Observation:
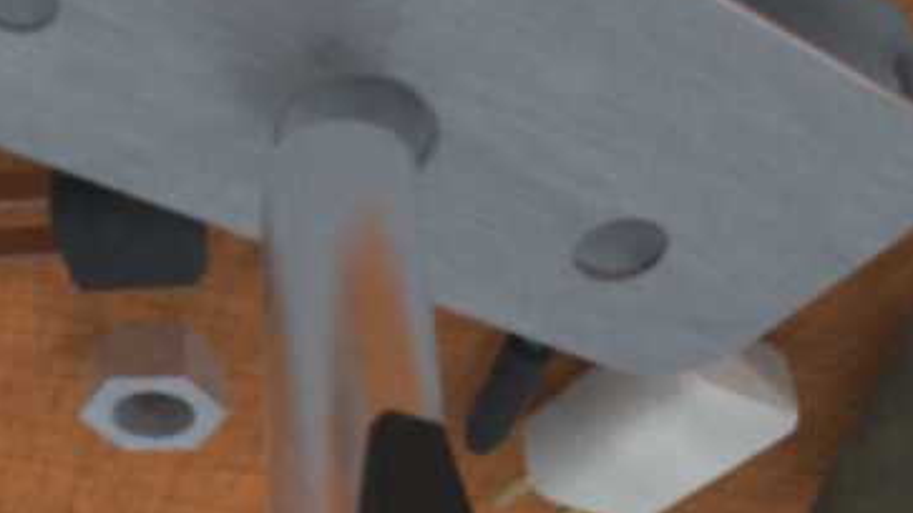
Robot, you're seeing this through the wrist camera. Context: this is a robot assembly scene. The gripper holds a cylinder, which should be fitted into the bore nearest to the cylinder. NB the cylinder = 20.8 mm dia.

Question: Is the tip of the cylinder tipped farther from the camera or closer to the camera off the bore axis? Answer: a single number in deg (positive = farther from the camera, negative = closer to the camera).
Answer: 0
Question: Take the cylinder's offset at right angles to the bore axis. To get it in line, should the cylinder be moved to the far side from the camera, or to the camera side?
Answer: To the far side from the camera, 3.1 mm.
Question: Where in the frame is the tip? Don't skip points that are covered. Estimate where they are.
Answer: (338, 180)
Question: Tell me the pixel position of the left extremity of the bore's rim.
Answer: (280, 146)
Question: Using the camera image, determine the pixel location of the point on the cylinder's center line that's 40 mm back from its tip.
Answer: (354, 435)
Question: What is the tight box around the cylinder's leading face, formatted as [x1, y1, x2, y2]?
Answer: [260, 120, 417, 234]
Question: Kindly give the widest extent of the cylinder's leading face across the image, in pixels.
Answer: 157 px
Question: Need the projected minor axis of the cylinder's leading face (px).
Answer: 113 px
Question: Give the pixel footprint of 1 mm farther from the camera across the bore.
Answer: 5.4
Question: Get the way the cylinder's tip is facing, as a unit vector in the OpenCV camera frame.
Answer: [-0.04, -0.88, 0.48]
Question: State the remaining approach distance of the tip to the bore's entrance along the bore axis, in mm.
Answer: 10.0 mm
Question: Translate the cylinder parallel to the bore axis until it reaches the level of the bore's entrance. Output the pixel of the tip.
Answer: (335, 125)
